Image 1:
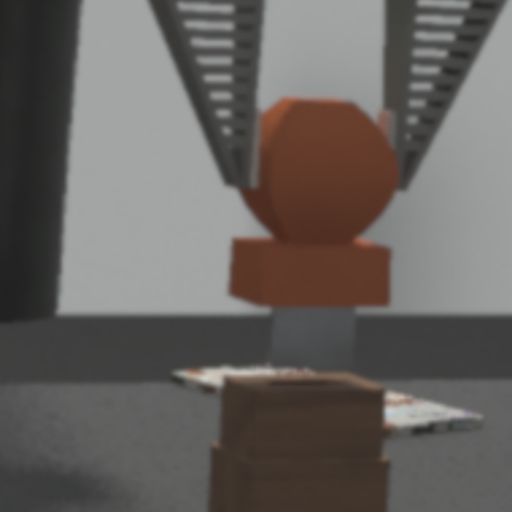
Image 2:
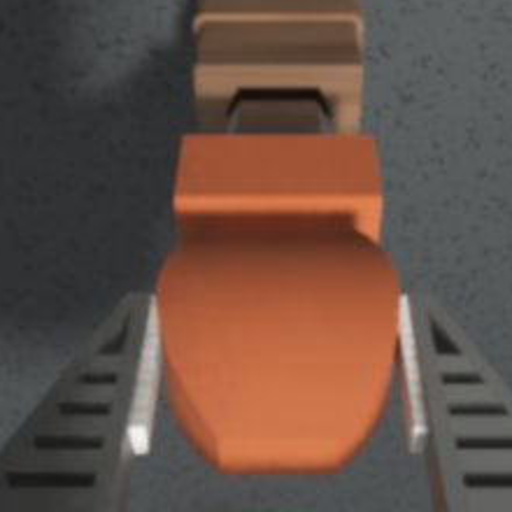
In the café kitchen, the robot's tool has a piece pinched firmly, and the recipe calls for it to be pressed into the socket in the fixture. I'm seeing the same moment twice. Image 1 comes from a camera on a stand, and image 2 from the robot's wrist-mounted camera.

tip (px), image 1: (304, 367)
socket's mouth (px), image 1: (304, 381)
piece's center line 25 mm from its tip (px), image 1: (309, 271)
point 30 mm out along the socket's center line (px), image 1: (310, 266)
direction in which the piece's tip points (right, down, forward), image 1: [-0.06, 1.00, -0.05]
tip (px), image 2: (278, 113)
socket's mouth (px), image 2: (278, 102)
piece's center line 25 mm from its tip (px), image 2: (278, 200)
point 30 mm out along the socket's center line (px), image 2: (278, 205)
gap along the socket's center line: 3.7 mm
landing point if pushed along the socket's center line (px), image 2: (278, 102)
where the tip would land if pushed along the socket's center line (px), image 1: (304, 381)
